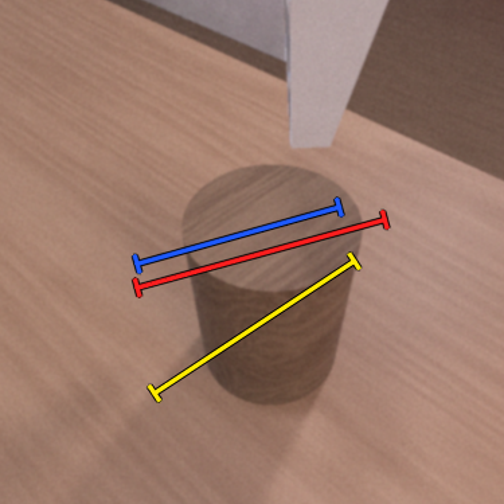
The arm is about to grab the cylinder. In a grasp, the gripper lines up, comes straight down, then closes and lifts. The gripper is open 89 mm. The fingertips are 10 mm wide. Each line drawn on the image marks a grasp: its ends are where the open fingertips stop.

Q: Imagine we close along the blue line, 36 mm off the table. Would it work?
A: No.
